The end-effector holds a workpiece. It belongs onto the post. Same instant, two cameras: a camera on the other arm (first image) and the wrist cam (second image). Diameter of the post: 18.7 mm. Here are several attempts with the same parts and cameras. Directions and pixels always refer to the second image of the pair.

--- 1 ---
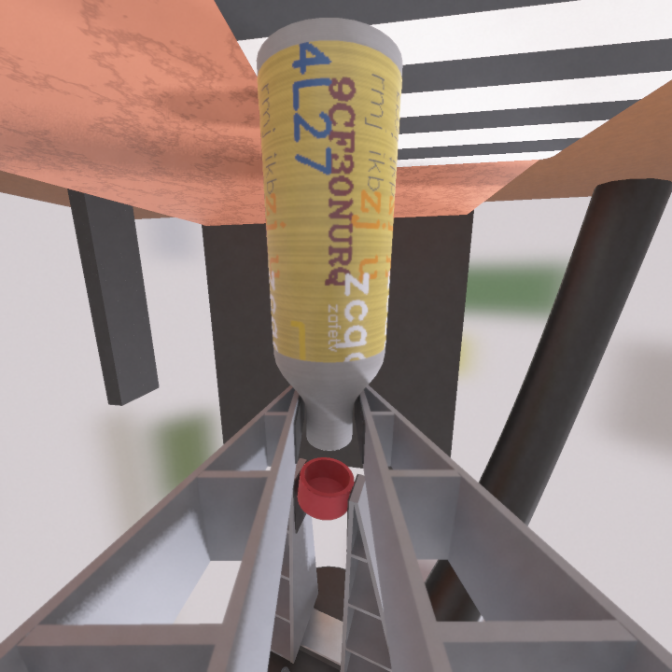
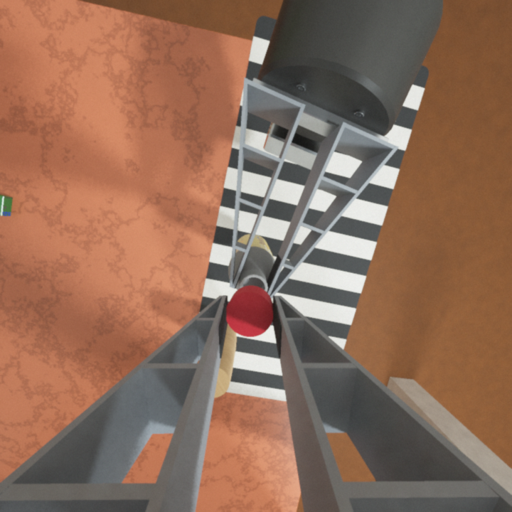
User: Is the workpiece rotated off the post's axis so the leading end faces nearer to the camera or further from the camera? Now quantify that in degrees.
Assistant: further, 5°

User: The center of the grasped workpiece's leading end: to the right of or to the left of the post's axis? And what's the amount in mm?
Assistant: left, 1.8 mm

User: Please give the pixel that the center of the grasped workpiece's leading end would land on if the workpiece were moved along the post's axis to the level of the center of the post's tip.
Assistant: (250, 291)

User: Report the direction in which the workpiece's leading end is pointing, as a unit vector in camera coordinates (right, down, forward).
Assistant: [0.09, -0.16, 0.98]

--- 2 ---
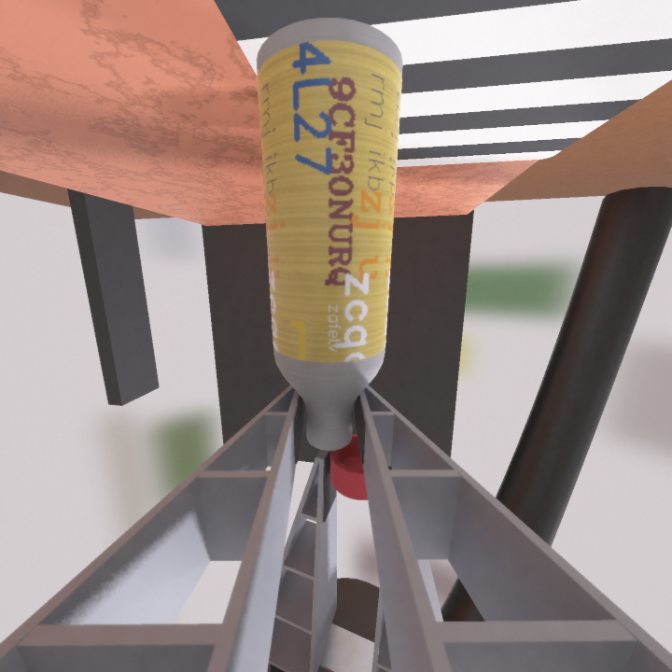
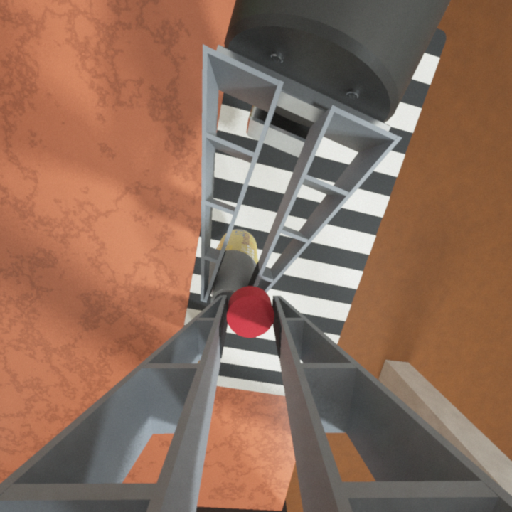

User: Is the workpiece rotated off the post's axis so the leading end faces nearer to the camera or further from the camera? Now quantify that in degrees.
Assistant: further, 2°

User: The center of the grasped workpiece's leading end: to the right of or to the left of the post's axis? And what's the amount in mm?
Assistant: right, 13.3 mm

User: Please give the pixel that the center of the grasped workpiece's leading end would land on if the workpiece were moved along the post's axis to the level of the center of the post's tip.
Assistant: (250, 302)

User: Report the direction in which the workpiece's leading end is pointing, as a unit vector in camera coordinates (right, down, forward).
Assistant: [-0.04, -0.29, 0.96]

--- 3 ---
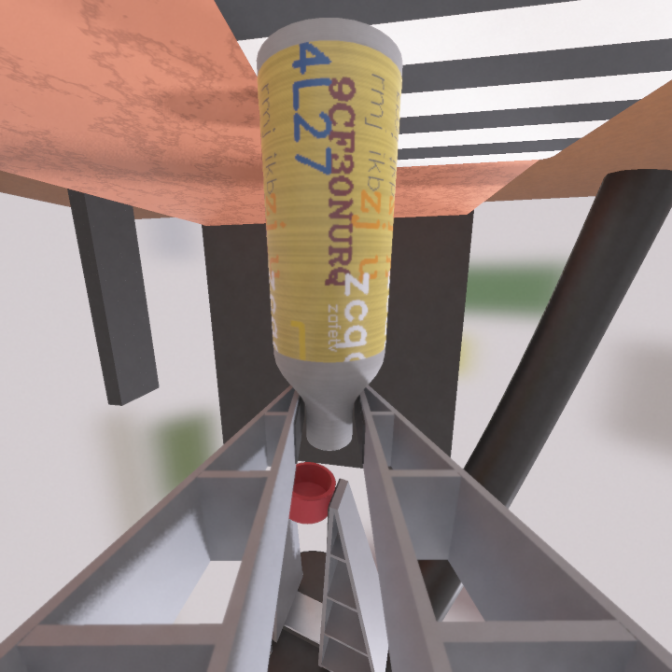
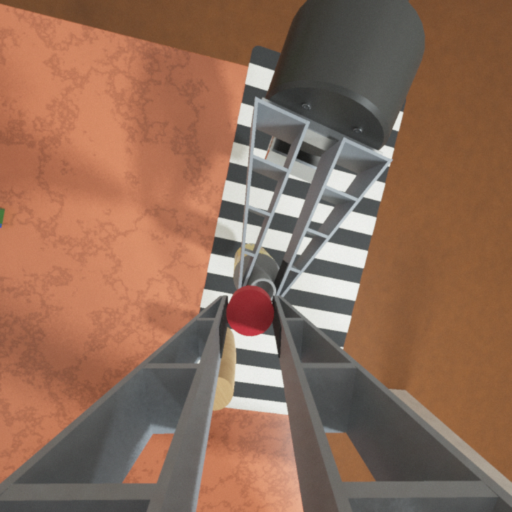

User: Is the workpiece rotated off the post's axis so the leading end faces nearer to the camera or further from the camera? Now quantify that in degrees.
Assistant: further, 7°

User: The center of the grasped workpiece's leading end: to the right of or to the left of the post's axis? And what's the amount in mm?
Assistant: left, 9.4 mm

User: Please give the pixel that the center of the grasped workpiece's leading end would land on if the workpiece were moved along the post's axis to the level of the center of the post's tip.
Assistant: (248, 291)

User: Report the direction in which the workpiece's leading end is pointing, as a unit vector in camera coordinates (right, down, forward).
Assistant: [0.01, -0.07, 1.00]

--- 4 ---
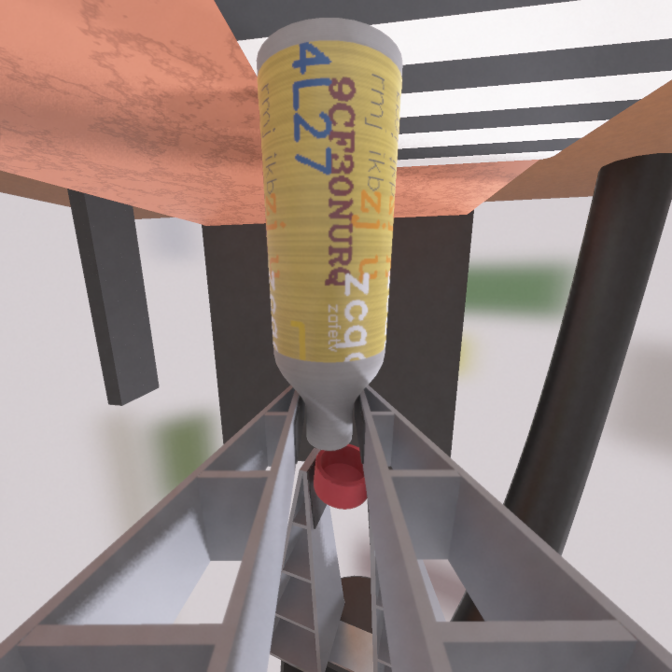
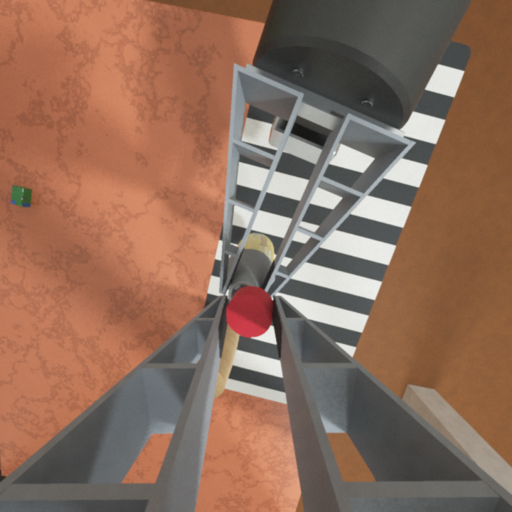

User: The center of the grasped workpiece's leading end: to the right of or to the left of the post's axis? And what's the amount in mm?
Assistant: right, 6.7 mm

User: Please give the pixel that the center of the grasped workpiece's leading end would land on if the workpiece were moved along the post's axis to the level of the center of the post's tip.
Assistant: (254, 297)

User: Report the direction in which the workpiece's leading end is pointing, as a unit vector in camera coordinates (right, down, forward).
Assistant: [0.18, -0.26, 0.95]

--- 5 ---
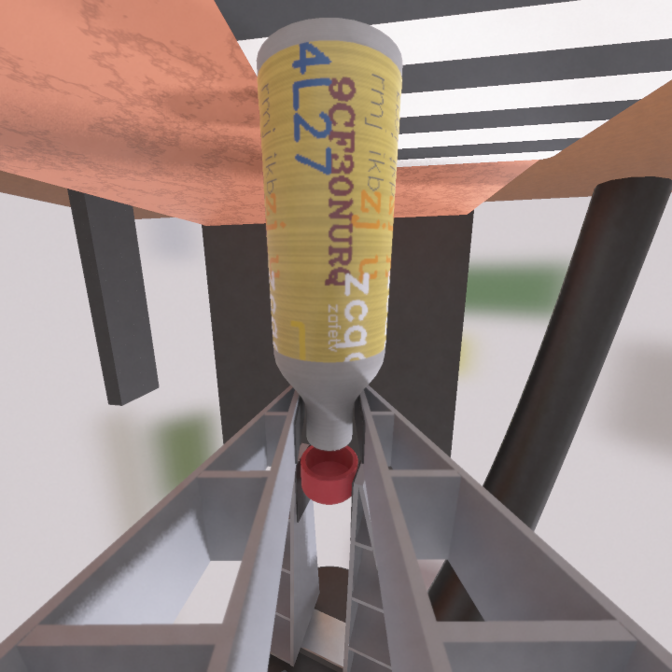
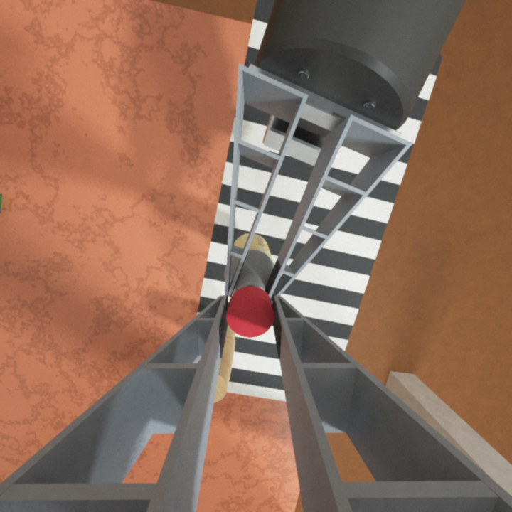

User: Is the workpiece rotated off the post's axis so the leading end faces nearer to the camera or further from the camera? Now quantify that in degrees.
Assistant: 0°

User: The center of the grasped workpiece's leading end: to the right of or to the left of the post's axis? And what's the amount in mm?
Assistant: 0.0 mm

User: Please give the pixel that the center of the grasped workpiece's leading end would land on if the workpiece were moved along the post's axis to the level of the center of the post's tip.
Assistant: (250, 297)

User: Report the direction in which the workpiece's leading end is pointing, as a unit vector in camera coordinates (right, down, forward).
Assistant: [-0.01, -0.27, 0.96]

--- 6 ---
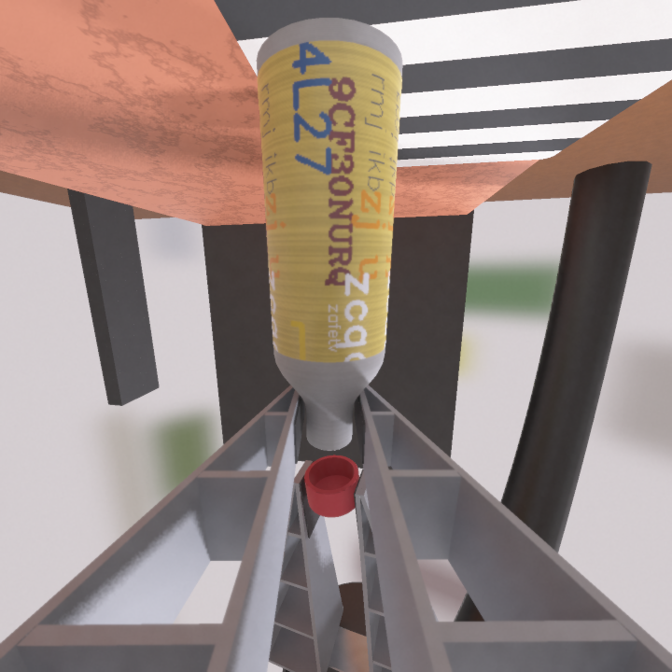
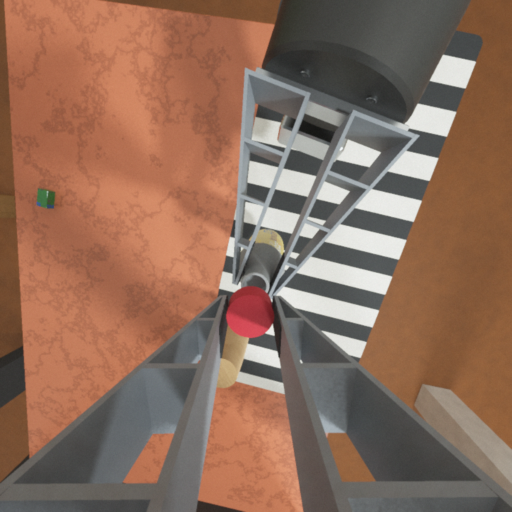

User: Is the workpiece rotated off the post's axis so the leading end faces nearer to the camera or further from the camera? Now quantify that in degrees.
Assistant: further, 2°

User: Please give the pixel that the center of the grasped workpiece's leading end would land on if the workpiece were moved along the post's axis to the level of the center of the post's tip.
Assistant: (254, 290)

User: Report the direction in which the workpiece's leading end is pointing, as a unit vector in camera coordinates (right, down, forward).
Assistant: [-0.01, -0.27, 0.96]
